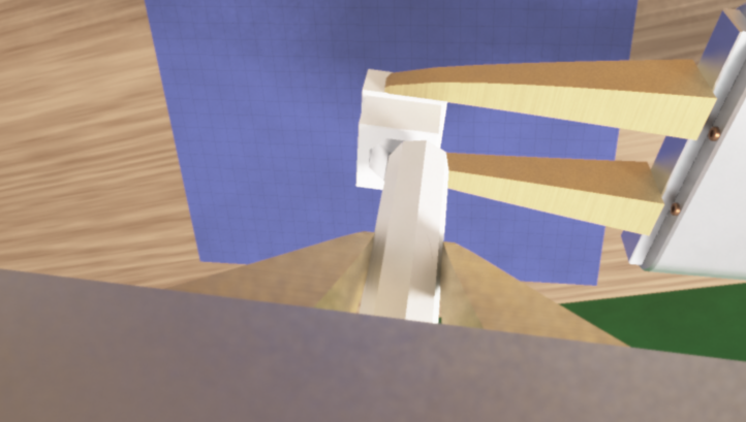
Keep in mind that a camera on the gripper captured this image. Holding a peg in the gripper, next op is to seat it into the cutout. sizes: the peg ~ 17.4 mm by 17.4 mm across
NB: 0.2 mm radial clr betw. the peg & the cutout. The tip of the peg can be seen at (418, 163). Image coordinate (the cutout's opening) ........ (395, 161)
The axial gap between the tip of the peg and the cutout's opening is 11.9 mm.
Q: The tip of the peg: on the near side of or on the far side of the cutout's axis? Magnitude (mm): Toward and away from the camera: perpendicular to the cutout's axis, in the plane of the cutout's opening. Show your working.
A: Tip at (418, 163), cutout at (395, 161)
Gap along the axis ≈ 11.9 mm
Pushed straight in, it lands at (421, 141)
Its miss has a component of 23.9 px to the near side
Scale that way ≈ 2.49 px/mm
Offset = 23.9 / 2.49 = 9.6 mm
=> 9.6 mm to the near side
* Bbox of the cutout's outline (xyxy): [368, 138, 423, 183]
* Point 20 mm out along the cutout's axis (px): (389, 200)
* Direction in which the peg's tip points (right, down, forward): [0.07, -0.67, 0.74]
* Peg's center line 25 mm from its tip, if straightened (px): (411, 217)
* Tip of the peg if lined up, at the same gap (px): (391, 184)
